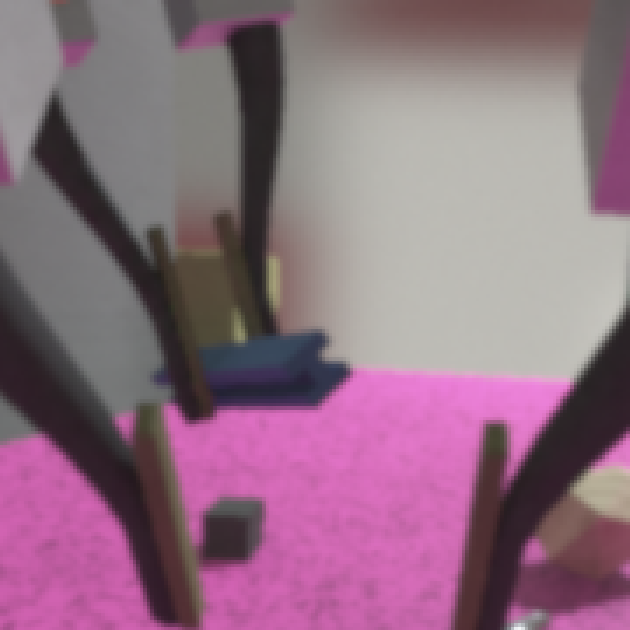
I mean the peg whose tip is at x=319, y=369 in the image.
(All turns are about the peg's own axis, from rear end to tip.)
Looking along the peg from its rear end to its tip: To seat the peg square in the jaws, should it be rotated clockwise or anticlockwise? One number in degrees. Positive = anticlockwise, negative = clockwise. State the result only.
+25
